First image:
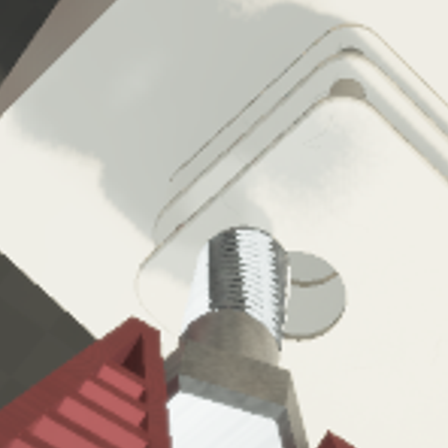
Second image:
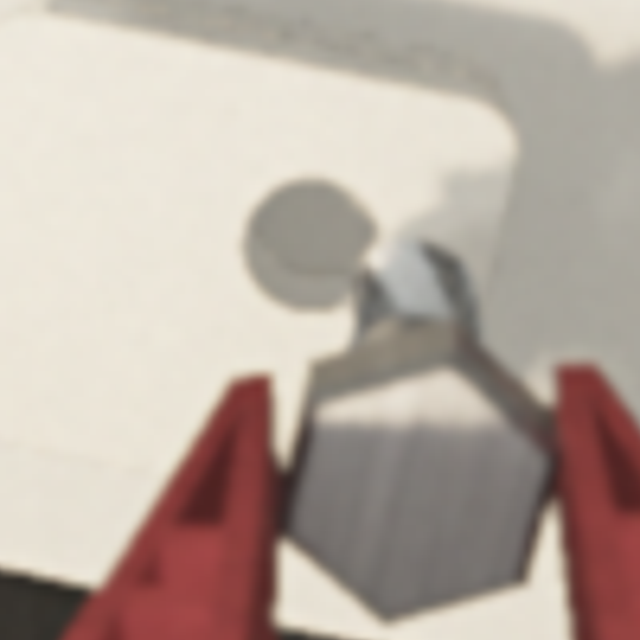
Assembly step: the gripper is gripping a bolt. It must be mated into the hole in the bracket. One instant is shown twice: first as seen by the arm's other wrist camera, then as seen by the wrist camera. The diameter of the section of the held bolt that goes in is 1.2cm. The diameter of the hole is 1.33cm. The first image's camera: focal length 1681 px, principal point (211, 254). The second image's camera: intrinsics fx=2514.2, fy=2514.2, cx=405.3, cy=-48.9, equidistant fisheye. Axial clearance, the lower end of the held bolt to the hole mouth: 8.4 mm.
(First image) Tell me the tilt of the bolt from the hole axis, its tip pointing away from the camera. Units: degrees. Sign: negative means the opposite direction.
+2
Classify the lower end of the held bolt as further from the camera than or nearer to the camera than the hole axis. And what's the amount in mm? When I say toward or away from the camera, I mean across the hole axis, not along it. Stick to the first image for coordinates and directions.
6.9 mm nearer
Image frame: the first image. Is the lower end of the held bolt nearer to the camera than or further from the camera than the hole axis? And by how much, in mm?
6.9 mm nearer
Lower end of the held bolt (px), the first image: (244, 267)
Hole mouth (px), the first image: (296, 296)
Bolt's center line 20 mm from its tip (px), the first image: (231, 333)
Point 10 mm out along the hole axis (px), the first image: (291, 330)
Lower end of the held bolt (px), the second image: (412, 299)
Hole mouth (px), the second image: (311, 245)
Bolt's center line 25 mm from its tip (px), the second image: (415, 379)
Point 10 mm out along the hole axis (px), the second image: (307, 267)
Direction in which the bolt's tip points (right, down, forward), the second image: [0.00, -0.12, 0.99]
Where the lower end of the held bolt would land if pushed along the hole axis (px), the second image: (412, 280)
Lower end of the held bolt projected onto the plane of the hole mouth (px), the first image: (250, 240)
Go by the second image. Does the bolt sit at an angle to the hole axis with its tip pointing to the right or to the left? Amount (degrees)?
1° left
